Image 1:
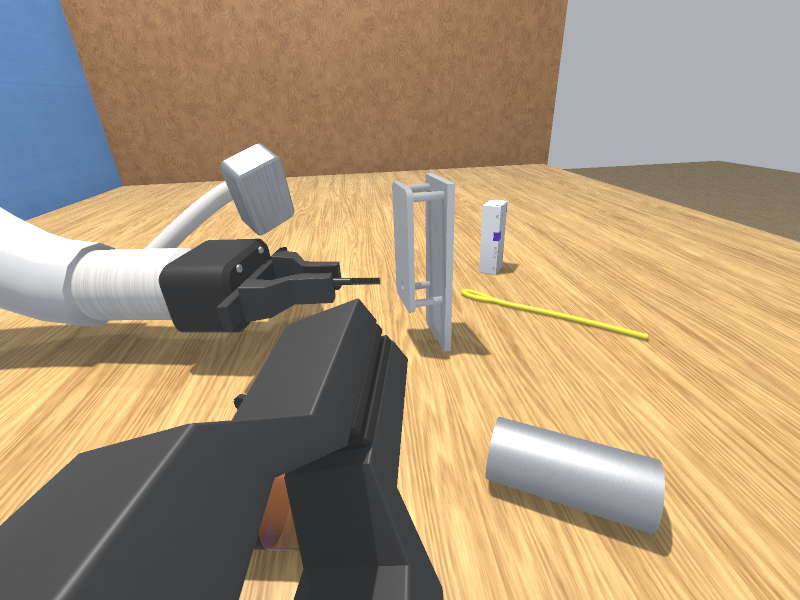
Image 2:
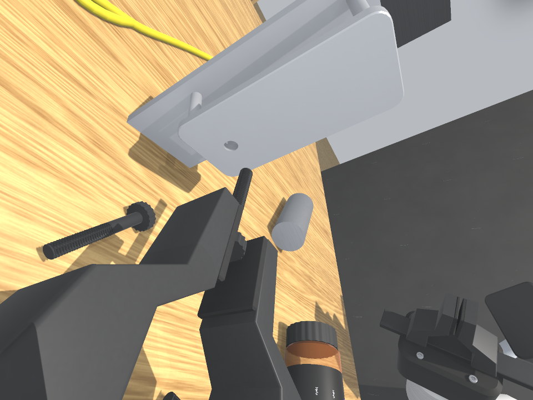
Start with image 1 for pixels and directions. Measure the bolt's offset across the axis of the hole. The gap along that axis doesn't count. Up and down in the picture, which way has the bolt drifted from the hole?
Up
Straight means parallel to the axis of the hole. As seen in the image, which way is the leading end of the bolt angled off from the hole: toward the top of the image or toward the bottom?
bottom
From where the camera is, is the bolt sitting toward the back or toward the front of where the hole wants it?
front
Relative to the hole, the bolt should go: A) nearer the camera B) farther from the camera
B
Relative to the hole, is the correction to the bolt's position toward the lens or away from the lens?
Away from the lens
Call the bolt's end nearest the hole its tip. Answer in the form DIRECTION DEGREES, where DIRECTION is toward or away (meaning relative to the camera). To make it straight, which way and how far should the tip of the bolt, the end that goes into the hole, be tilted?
away 18
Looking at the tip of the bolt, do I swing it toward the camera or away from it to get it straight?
Away
